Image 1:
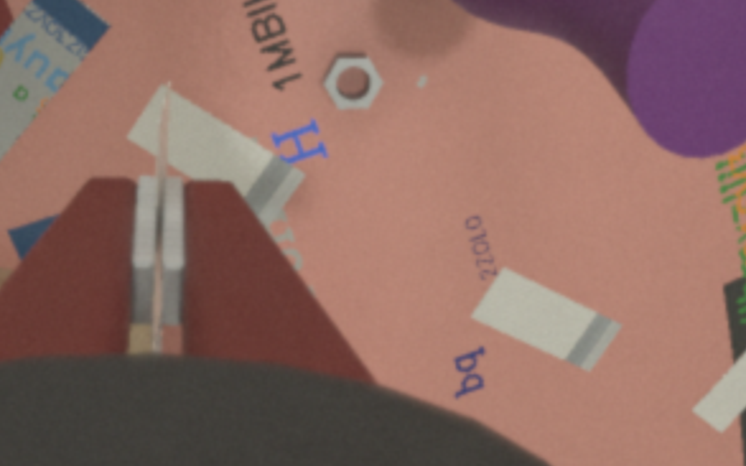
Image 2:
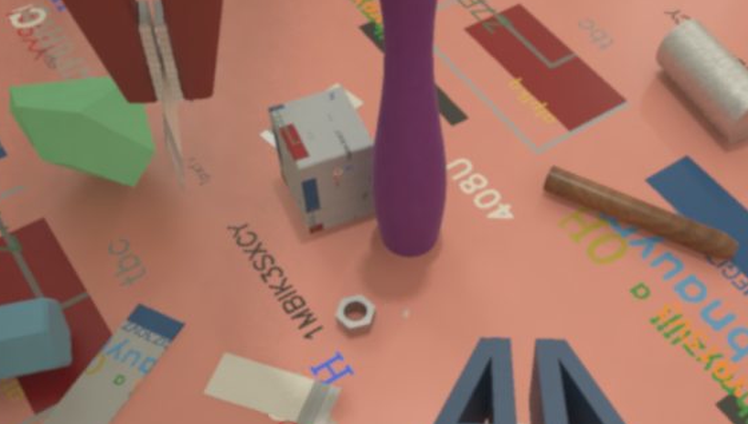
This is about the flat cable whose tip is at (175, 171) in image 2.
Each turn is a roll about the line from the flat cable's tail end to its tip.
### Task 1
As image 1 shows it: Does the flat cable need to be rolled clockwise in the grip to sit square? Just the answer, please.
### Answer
No
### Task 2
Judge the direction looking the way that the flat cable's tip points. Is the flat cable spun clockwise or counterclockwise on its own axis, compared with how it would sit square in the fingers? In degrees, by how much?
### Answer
Clockwise, 4°
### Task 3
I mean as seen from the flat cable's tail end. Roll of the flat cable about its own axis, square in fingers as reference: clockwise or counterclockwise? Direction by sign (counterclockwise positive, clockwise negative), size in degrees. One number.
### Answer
-4
